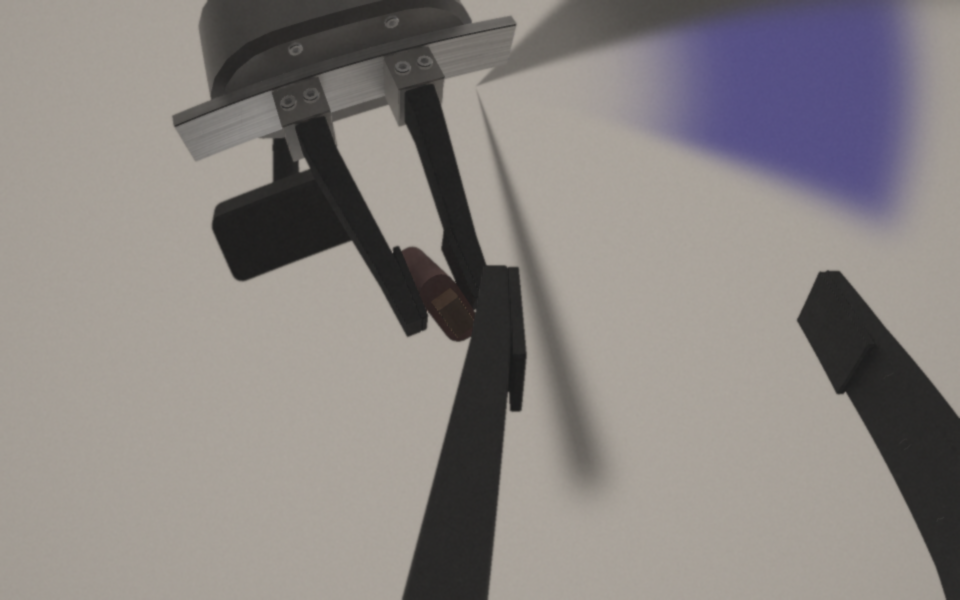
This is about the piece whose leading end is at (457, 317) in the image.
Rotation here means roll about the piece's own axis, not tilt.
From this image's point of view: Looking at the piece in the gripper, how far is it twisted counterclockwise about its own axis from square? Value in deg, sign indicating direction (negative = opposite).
16
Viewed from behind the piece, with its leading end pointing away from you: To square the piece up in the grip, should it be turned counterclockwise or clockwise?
counterclockwise
